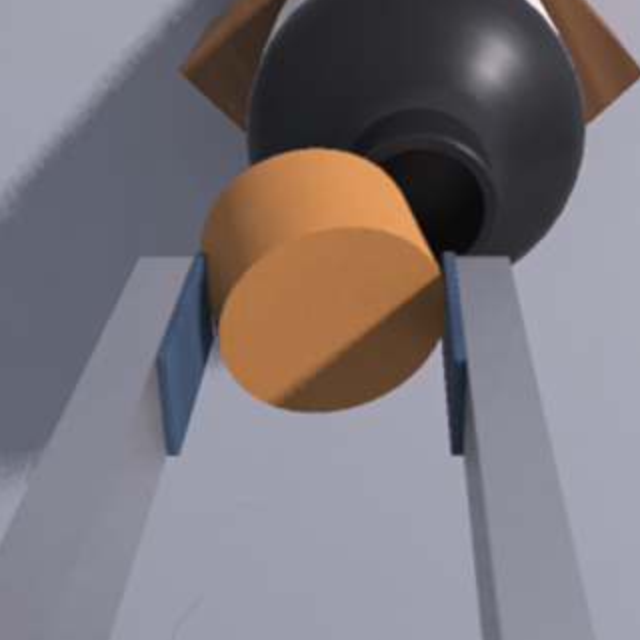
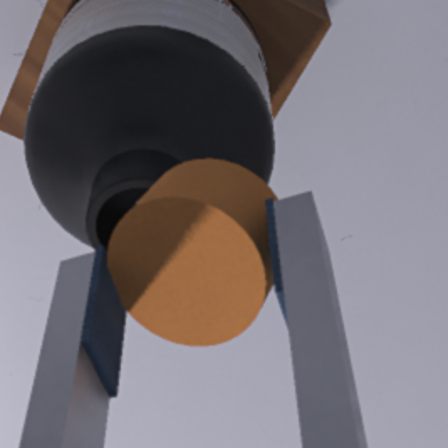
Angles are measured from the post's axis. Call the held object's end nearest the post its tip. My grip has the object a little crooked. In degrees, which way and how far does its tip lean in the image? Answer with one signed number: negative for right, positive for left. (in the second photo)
-18°
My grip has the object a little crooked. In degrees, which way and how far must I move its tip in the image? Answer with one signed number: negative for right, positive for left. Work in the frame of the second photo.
18°
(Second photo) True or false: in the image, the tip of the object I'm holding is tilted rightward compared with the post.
True
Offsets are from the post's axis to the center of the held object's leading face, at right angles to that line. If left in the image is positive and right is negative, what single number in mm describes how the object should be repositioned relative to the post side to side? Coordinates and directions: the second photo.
+12.5 mm
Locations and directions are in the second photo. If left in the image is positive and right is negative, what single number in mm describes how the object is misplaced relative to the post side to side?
-12.5 mm
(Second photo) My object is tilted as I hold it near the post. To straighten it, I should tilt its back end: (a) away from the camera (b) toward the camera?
a
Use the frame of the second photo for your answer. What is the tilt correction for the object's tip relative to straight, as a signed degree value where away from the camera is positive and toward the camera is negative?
-5°
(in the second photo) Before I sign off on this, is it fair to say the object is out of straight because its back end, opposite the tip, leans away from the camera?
No
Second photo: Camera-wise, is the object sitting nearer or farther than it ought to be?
nearer
